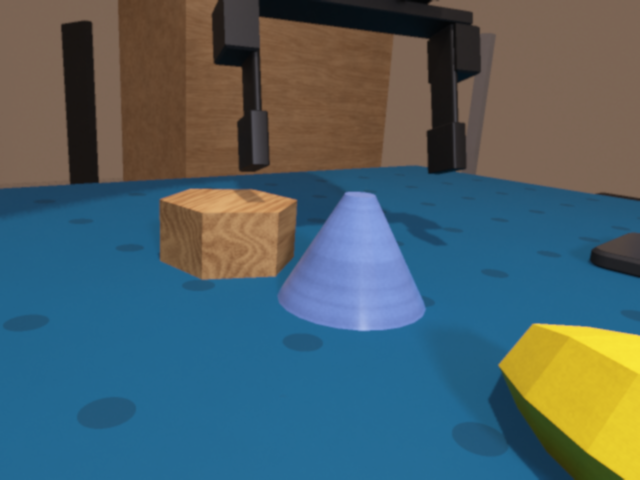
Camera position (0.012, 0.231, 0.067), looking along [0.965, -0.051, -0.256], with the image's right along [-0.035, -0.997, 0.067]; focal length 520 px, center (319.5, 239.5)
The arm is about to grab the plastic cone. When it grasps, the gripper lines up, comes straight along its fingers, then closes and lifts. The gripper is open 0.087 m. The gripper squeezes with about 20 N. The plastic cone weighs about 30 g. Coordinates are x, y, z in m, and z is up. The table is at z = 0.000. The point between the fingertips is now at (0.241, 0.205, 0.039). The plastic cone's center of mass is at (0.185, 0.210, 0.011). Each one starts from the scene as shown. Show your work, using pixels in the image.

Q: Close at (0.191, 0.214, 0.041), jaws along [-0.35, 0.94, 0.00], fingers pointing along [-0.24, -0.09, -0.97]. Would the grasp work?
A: Open fingertips: (223, 178) and (451, 180)
Their height above the table: 0.041 m
Way in: clear.
Between the pads: nothing. They close 0.004 m short of it.
Answer: No.

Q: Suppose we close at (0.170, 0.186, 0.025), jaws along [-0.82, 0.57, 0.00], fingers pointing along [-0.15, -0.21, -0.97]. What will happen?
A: Open fingertips: (372, 278) and (475, 224)
Their height above the table: 0.025 m
Way in: clear.
Between the pads: nothing. They close 0.005 m to the side of it.
Answer: The fingers miss it, and close on air.

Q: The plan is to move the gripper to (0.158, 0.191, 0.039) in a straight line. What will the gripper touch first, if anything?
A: Path of the gripper's tip: (357, 170) to (436, 210)
Height above the table: 0.039 m to 0.039 m
Nothing is in the way.
Answer: Nothing
